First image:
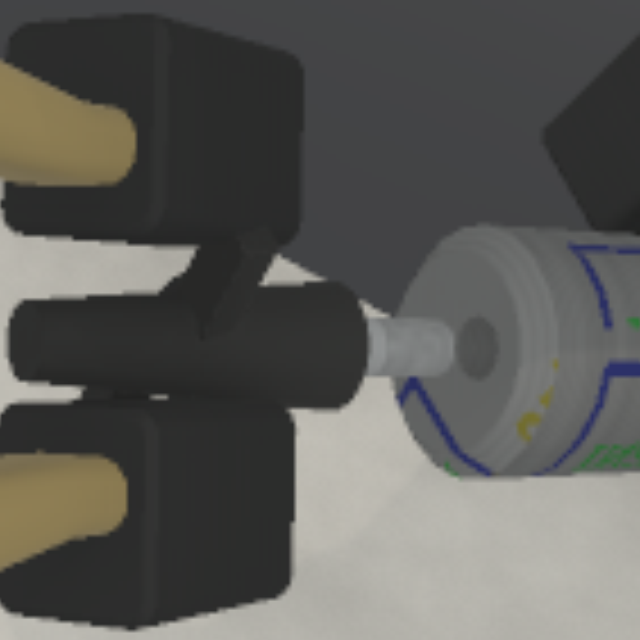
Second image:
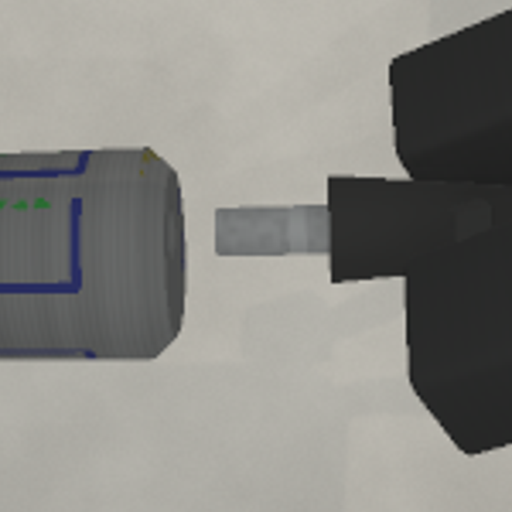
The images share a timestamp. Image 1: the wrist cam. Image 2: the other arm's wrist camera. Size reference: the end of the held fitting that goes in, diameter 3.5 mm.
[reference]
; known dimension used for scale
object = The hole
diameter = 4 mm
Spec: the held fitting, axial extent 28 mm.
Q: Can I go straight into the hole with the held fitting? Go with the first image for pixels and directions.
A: Yes. It's lined up and straight, so guide it straight in.
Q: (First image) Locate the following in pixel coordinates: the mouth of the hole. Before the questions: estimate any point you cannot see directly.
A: (477,348)
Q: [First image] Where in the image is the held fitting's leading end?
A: (437,347)
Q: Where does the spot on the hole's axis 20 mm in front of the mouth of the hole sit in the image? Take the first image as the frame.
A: (206,344)
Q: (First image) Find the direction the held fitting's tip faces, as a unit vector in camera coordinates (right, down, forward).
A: [0.84, 0.02, 0.54]
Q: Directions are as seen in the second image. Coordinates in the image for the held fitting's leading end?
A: (216,232)
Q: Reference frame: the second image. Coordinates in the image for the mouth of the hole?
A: (171,233)
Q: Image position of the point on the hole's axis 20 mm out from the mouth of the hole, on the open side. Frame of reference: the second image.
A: (448,226)
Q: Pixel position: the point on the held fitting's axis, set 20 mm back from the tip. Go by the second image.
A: (492,225)
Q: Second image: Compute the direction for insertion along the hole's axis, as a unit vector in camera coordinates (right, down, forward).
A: [-0.95, 0.02, 0.31]
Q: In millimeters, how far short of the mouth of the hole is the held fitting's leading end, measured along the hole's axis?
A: 3.2 mm
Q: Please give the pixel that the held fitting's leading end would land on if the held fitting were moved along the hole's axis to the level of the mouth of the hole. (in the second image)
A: (171,233)
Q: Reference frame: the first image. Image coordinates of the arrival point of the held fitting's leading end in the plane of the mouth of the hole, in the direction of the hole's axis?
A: (477,348)
